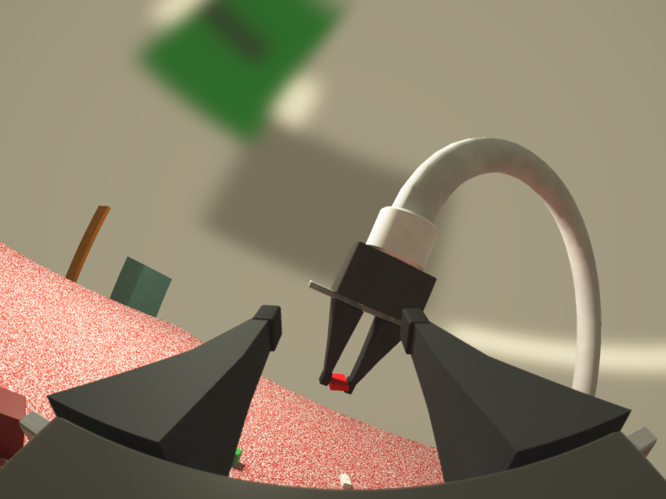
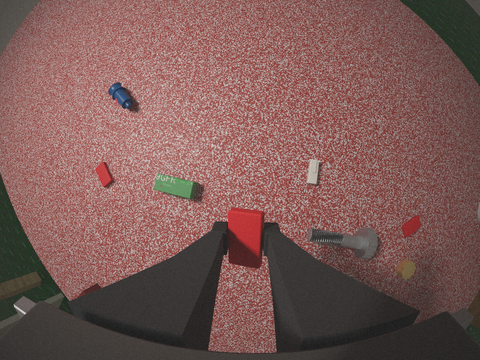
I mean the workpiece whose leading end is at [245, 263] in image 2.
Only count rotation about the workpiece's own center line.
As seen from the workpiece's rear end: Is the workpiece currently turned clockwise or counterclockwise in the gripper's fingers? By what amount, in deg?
clockwise, 18°
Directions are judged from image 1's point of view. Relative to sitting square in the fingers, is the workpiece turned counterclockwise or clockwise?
counterclockwise
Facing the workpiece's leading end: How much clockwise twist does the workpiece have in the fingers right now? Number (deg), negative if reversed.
-18
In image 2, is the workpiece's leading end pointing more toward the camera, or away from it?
away
